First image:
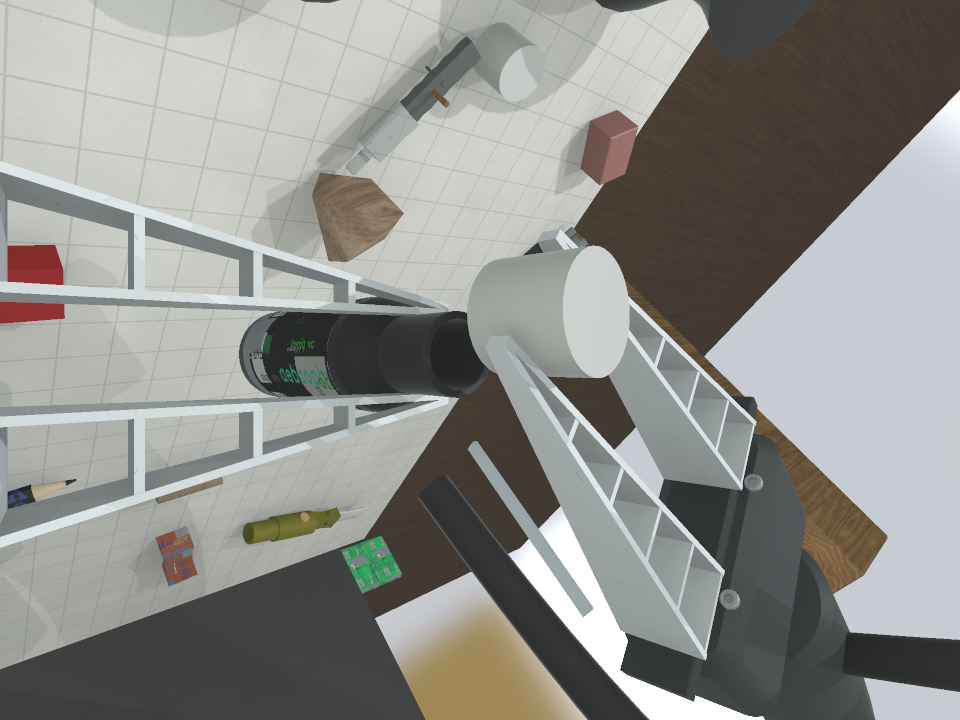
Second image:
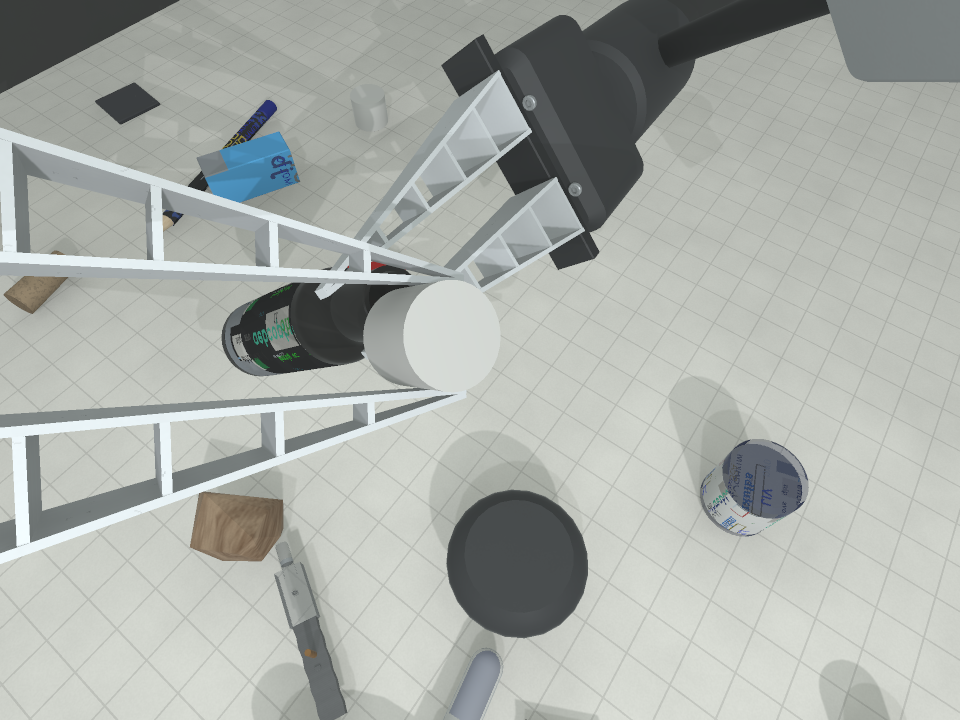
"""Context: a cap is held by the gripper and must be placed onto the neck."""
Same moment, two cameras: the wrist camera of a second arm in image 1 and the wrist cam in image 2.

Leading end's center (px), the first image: (505, 317)
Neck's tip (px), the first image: (459, 354)
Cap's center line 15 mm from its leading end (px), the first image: (569, 313)
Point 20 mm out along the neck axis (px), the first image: (529, 354)
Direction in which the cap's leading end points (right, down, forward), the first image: [-0.75, 0.00, 0.66]
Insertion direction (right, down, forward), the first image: [-0.64, 0.00, 0.77]
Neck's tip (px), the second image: (394, 299)
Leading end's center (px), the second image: (409, 337)
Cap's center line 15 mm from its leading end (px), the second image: (440, 336)
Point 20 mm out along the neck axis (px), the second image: (442, 285)
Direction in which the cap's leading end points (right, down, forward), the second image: [-0.54, -0.02, 0.84]
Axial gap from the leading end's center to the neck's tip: 6.5 mm
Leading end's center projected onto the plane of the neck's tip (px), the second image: (394, 339)
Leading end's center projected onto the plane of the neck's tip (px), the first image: (484, 318)
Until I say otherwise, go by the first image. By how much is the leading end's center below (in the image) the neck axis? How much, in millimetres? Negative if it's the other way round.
-7.1
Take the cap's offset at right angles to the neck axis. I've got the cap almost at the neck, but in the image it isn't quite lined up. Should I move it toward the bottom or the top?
bottom
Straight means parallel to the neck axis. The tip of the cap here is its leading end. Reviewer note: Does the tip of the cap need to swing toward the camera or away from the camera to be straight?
The tip needs to swing 9° away from the camera.
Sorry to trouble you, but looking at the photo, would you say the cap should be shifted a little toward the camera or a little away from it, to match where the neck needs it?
toward
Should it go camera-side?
Yes.
